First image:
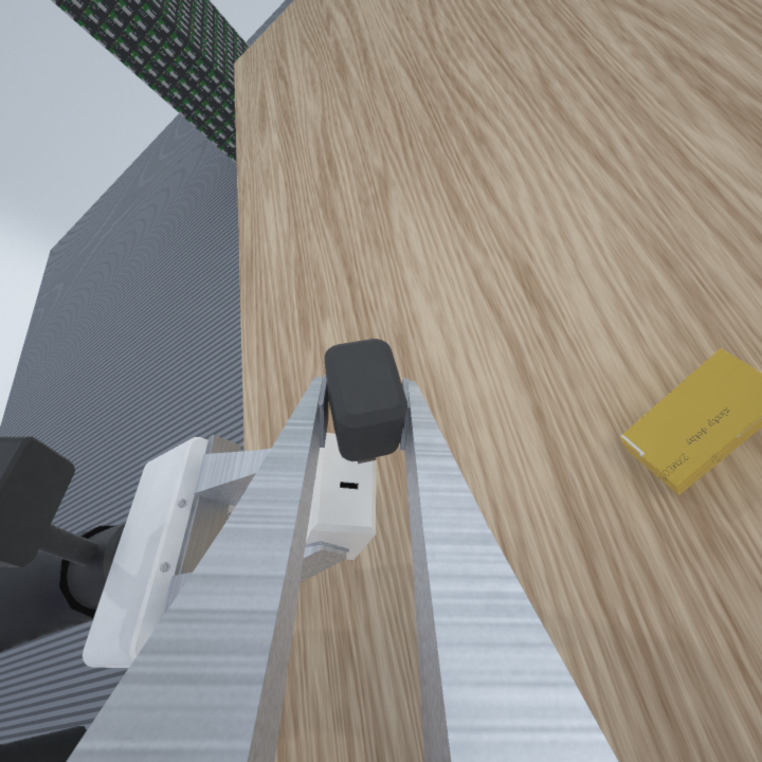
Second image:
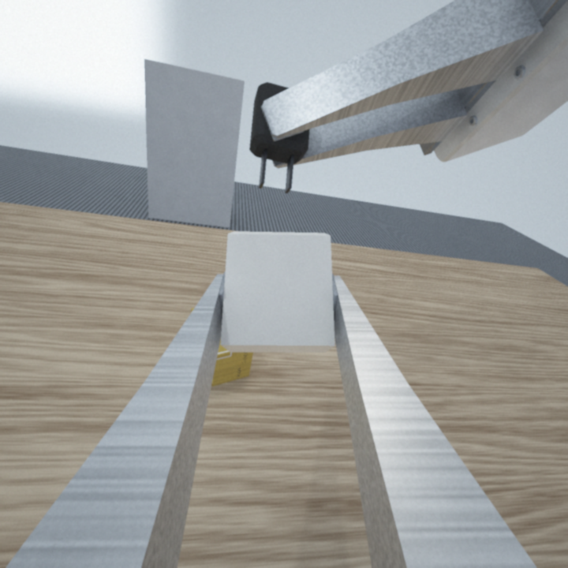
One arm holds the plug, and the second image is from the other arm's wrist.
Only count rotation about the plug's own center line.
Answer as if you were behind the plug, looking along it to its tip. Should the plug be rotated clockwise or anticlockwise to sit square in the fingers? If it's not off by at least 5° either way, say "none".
Clockwise
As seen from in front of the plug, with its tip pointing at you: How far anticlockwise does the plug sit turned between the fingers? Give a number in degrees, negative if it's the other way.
-14
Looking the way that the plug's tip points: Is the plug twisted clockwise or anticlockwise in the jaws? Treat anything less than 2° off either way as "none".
Anticlockwise
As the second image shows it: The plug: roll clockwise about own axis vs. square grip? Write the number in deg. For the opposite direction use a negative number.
14
